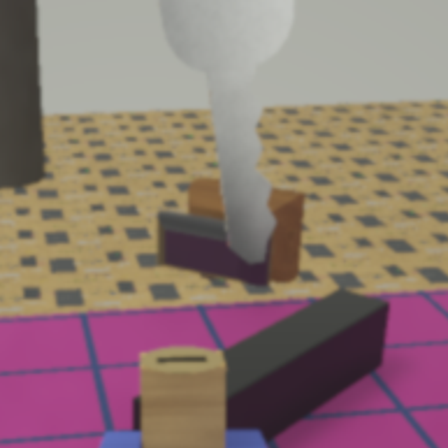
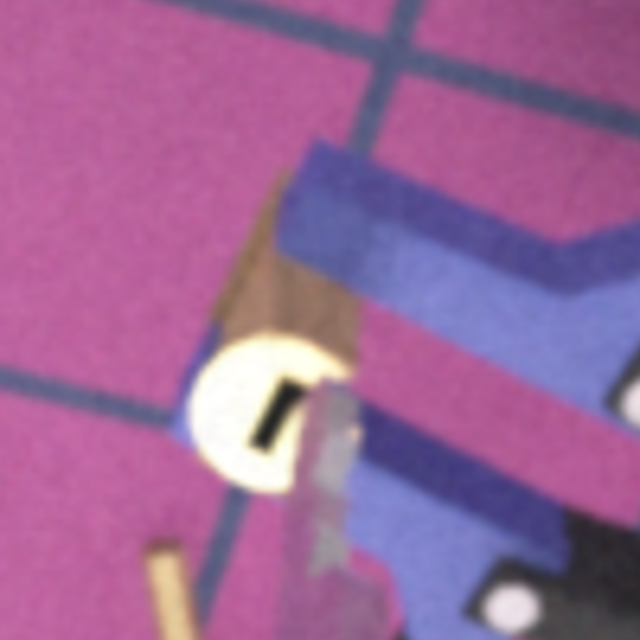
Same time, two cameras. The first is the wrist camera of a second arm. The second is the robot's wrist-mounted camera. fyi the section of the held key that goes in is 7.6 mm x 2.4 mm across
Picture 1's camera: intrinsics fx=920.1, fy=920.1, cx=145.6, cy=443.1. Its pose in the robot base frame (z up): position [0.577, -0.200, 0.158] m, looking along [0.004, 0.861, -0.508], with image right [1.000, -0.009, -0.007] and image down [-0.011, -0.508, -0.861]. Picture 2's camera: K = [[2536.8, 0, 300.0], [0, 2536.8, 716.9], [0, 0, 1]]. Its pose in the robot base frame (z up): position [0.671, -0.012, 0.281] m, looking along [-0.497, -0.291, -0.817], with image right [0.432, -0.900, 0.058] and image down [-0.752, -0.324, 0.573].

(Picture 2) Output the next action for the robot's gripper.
Swing the held key's back end 9 degrees closer to the camera, pivoting on its tip. Move the held key 3.8 mm left and 10.9 mm farther from the camera. Then slide it straight in.
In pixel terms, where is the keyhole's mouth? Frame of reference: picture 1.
(181, 359)
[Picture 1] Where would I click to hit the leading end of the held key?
(255, 260)
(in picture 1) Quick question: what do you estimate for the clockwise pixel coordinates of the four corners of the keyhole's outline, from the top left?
(156, 357), (206, 356), (207, 362), (157, 363)
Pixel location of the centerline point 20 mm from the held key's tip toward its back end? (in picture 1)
(240, 128)
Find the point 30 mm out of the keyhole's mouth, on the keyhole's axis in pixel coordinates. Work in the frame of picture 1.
(180, 169)
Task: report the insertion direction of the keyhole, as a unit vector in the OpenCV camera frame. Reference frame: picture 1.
[0.02, 0.92, 0.40]
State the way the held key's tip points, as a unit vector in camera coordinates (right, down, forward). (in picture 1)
[0.17, 0.87, 0.46]
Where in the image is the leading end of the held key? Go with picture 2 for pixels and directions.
(328, 385)
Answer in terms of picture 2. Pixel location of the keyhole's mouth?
(275, 415)
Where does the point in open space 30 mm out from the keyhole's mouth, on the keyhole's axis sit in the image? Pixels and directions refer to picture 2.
(248, 593)
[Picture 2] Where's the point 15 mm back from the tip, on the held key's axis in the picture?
(319, 506)
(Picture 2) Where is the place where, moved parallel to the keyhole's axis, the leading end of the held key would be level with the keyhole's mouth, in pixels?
(338, 301)
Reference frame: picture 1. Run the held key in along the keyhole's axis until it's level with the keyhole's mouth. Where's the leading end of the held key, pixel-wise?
(253, 358)
